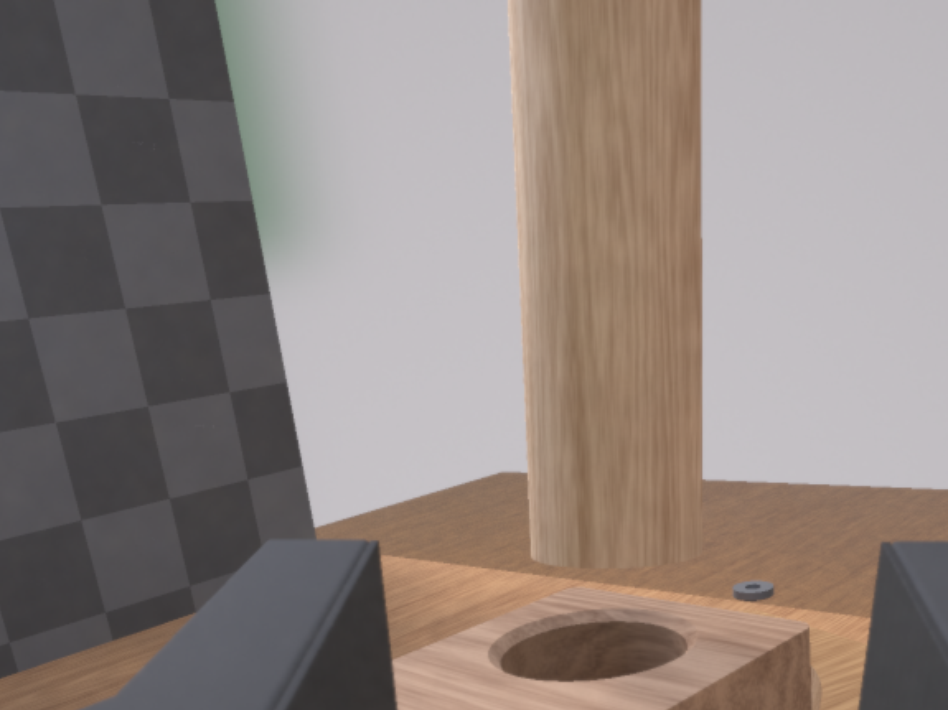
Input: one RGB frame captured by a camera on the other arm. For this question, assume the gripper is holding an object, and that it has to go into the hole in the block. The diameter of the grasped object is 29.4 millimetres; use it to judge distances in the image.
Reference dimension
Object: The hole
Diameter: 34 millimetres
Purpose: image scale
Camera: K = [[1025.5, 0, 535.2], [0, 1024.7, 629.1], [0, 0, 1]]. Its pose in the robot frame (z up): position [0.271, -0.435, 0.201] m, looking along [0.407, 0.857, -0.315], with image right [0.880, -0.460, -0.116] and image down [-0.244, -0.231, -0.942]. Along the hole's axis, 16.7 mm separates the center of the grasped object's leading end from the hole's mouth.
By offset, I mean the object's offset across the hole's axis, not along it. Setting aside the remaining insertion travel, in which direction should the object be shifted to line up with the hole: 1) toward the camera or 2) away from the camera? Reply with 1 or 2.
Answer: 2
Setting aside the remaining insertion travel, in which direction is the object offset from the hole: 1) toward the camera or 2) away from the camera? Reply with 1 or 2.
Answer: 1
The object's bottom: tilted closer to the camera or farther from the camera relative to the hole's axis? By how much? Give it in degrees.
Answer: closer, 5°
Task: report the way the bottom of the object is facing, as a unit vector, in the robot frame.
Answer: [-0.10, -0.04, -0.99]
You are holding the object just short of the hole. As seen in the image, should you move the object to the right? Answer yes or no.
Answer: No
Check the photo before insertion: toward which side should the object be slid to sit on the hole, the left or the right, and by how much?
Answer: The left, 5.8 mm
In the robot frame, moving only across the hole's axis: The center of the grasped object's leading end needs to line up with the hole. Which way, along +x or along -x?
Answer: -x
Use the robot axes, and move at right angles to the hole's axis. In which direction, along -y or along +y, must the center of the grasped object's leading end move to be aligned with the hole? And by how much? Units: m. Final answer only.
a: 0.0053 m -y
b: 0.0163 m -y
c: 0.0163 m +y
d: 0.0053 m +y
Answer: d
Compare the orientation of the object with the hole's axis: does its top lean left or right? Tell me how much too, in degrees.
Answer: right, 4°
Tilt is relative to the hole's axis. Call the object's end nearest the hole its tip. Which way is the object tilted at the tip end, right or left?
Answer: Left
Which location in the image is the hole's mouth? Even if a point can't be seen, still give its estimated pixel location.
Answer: (592, 641)
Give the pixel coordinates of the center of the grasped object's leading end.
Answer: (616, 552)
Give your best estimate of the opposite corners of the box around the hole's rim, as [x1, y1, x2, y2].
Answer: [499, 611, 686, 676]
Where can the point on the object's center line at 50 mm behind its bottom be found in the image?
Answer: (609, 245)
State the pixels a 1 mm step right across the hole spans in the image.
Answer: 5.5
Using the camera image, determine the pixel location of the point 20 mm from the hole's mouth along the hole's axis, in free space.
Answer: (580, 534)
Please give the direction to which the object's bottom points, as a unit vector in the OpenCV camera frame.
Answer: [0.04, 0.97, 0.24]
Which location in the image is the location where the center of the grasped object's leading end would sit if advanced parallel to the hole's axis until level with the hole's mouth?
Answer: (624, 643)
